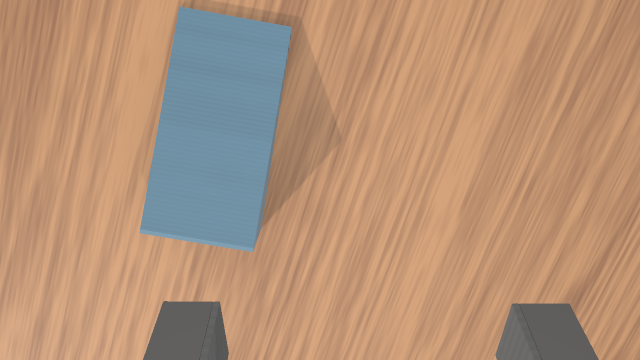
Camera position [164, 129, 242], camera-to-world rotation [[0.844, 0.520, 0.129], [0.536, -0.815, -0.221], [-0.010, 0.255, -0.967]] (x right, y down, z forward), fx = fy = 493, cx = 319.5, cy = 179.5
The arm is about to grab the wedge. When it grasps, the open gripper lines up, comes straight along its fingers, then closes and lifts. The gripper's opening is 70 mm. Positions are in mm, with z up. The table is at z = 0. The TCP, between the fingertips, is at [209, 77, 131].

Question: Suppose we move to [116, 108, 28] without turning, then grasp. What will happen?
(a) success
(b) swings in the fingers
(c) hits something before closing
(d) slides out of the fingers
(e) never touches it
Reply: e

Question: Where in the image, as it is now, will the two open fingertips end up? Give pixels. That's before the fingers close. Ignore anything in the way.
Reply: [115, 30] and [283, 30]

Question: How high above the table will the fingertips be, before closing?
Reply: 28 mm
